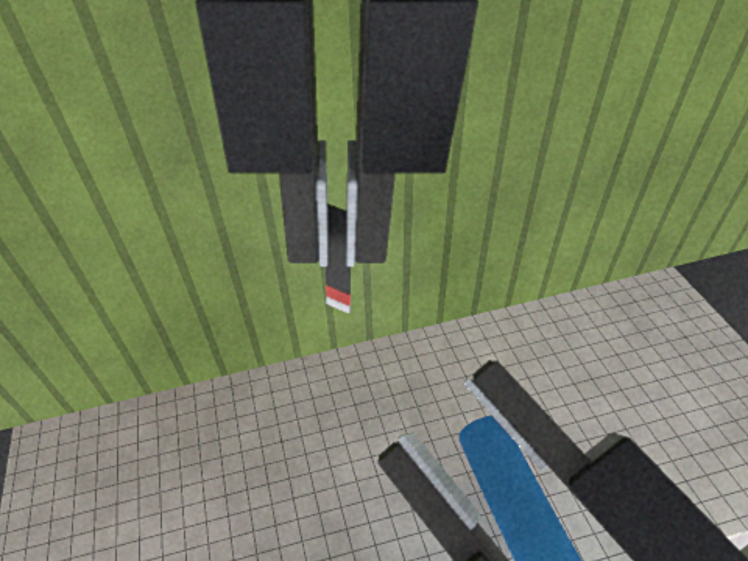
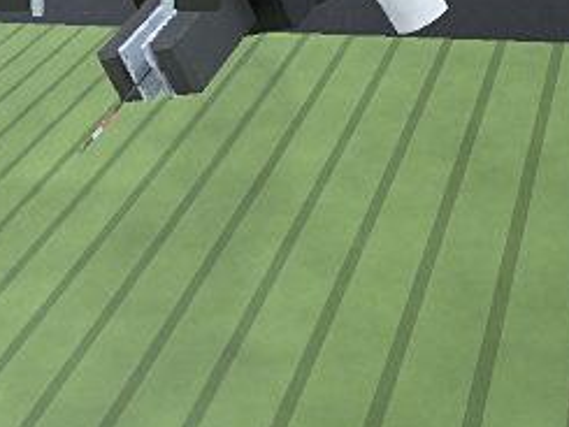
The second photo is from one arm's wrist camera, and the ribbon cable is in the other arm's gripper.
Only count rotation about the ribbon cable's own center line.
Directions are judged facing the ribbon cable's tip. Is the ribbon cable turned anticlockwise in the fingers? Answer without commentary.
Yes
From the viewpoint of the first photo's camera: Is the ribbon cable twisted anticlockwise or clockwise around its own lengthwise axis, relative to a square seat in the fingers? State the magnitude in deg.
29° clockwise
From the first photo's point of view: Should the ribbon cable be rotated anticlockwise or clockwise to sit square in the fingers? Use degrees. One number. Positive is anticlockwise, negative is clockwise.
29
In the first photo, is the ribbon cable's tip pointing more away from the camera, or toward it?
Away
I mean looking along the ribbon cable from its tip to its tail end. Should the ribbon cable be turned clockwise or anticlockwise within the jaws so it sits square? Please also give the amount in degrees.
29° clockwise
